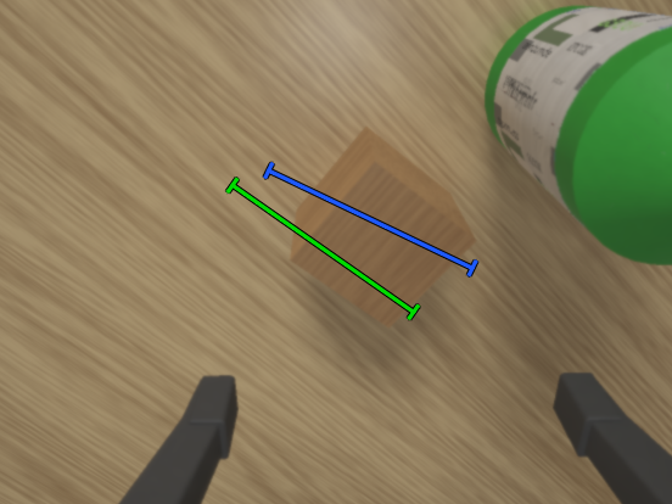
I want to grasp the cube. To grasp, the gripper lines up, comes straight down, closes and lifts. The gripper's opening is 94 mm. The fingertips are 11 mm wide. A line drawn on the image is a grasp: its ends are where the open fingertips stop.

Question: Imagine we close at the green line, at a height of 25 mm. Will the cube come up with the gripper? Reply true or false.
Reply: true
